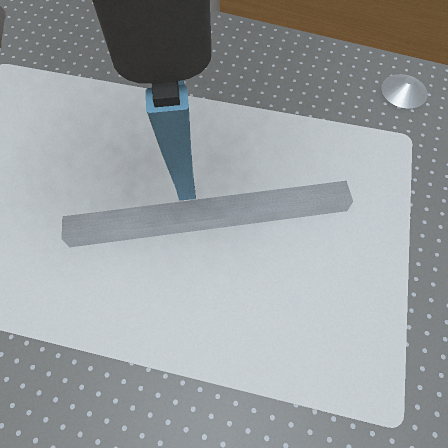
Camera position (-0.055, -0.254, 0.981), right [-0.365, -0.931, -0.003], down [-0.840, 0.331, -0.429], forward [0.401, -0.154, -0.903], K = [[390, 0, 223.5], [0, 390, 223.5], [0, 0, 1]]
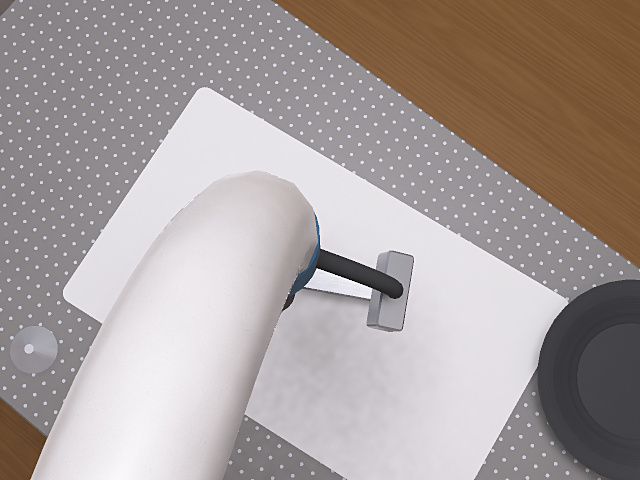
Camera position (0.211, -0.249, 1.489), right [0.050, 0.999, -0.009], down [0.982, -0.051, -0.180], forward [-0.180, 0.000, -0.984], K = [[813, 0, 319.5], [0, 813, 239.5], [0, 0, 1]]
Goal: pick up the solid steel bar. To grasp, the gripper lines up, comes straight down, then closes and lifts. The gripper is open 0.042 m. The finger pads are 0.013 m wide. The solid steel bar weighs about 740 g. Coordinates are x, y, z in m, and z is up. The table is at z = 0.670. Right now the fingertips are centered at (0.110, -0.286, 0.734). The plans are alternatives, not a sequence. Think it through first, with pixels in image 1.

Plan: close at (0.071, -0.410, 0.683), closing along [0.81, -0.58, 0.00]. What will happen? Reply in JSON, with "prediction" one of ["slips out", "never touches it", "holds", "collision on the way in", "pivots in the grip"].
Open fingertips: (334, 211) and (340, 171)
Their height above the table: 0.013 m
Way in: clear.
The fingers overlap it by 0.005 m from their tips.
Width at the pads: 0.026 m
Once gripped, the pads press on it about 10° from head-on.
Weight: about 740 g
Center of mass: (209, 213), 0.113 m horizontally from the middle of where it's gripped
That's more twist than the pads can resist.
Answer: {"prediction": "pivots in the grip"}

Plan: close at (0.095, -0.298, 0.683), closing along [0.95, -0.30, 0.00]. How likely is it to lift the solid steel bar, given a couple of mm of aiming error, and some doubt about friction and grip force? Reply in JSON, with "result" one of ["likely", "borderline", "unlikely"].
Open fingertips: (207, 188) and (209, 231)
Their height above the table: 0.013 m
Way in: clear.
The fingers overlap it by 0.005 m from their tips.
Width at the pads: 0.021 m
Once gripped, the pads press on it head-on.
Weight: about 740 g
Center of mass: (209, 213), 0.001 m horizontally from the middle of where it's gripped
The pads can hold that.
Answer: {"result": "likely"}

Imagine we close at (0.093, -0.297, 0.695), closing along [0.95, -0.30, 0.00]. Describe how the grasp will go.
Open fingertips: (206, 183) and (209, 228)
Their height above the table: 0.025 m
Way in: clear.
Between the pads: nothing. They close 0.006 m short of it.
Answer: The fingers miss it, and close on air.
